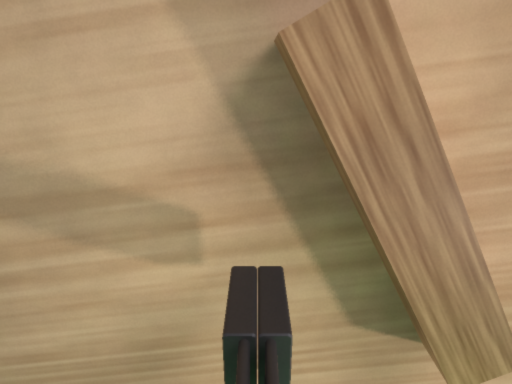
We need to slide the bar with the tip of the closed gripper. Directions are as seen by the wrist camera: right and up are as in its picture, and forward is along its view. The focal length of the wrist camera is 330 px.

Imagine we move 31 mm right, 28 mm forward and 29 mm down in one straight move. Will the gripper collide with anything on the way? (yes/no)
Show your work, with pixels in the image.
Path of the gripper's tip: [257, 293] to [322, 336]
Height above the table: 23 mm to 6 mm
Nothing is in the way.
Answer: no

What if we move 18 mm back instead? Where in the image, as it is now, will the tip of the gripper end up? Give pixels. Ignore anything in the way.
[257, 310]

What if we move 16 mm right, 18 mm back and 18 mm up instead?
[304, 254]

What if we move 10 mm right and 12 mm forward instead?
[280, 284]
